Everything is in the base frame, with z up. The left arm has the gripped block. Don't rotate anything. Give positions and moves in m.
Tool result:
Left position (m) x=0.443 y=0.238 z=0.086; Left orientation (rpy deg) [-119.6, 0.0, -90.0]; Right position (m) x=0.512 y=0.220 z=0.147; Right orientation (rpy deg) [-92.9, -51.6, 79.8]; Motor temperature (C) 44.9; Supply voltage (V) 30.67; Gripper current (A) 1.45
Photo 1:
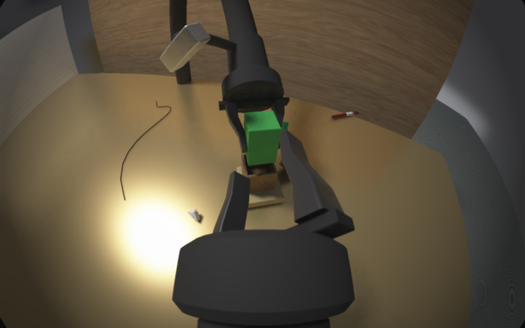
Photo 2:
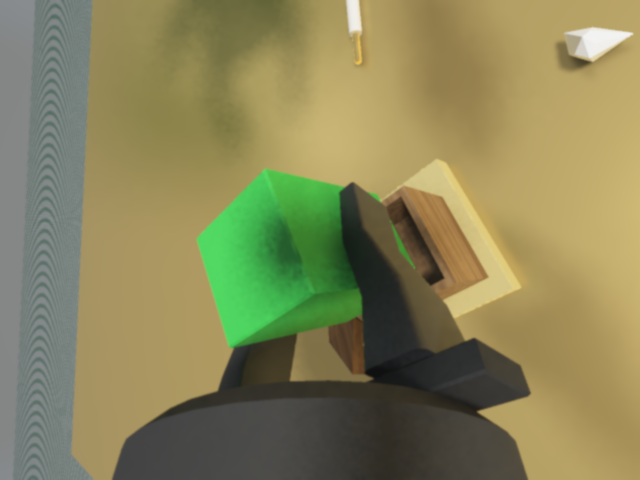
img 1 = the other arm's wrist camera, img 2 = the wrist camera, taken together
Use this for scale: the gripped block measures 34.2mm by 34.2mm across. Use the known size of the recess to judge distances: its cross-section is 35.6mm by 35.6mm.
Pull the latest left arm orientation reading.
[-119.6, 0.0, -90.0]
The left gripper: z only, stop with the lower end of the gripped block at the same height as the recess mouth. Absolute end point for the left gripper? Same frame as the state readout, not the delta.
x=0.443 y=0.238 z=0.069
